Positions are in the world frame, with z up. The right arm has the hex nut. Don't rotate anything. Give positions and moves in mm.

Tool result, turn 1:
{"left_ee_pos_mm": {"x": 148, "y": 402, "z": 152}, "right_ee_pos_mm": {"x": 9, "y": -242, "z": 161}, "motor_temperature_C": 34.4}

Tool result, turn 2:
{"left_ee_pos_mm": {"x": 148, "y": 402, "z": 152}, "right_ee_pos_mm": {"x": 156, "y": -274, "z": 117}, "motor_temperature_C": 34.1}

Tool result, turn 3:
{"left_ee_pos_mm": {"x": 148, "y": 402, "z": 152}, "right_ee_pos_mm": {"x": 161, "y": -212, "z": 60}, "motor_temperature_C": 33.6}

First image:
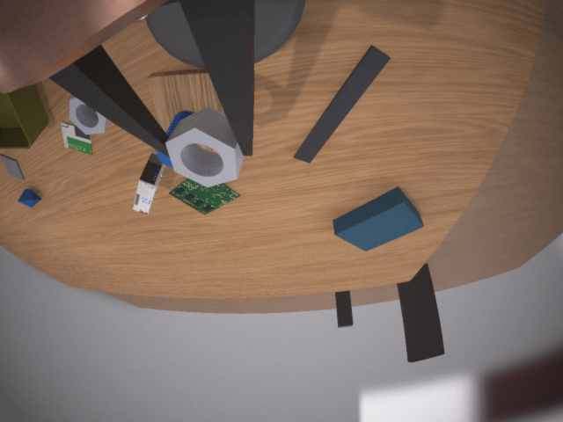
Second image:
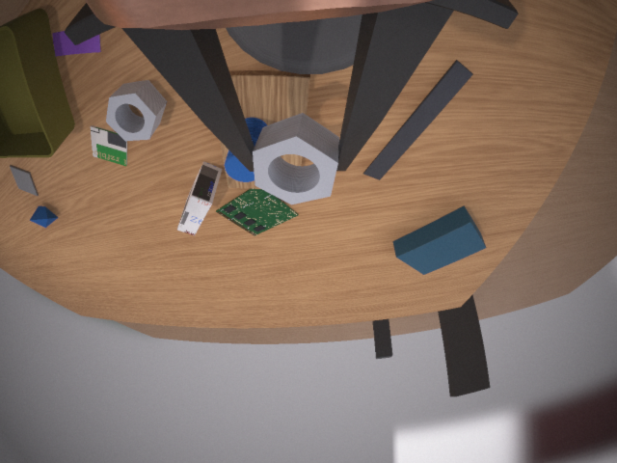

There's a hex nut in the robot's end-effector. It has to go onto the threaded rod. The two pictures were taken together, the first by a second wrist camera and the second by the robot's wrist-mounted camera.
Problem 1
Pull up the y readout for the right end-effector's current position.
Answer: -212
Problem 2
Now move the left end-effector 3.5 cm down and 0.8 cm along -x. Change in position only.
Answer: {"x": -8, "y": 0, "z": -35}
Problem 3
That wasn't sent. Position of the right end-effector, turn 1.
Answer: {"x": 9, "y": -242, "z": 161}
